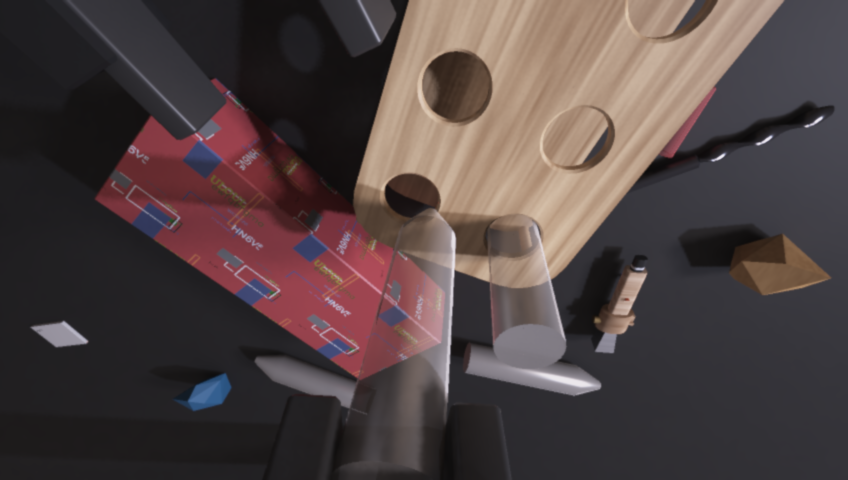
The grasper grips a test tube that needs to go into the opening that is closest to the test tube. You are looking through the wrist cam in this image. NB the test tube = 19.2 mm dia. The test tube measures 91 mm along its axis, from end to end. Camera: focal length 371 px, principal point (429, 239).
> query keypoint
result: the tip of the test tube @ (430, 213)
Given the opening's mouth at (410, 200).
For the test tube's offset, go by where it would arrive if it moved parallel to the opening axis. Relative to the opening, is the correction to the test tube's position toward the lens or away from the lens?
Toward the lens
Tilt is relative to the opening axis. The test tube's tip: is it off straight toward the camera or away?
Away, by 1.9°.
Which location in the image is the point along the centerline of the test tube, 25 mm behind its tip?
(424, 254)
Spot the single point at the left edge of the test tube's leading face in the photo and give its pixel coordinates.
(424, 212)
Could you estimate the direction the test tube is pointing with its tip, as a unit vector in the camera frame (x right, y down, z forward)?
[0.09, -0.57, 0.82]
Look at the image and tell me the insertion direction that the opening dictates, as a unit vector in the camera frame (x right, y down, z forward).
[0.09, -0.59, 0.80]
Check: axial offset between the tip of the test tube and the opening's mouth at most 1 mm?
Yes
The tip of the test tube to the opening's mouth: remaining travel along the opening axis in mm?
0 mm
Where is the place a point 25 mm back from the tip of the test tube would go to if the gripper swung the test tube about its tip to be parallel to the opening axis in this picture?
(423, 256)
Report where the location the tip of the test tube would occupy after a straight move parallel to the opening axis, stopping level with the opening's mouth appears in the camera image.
(431, 213)
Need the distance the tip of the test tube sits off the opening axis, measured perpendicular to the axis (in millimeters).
9 mm
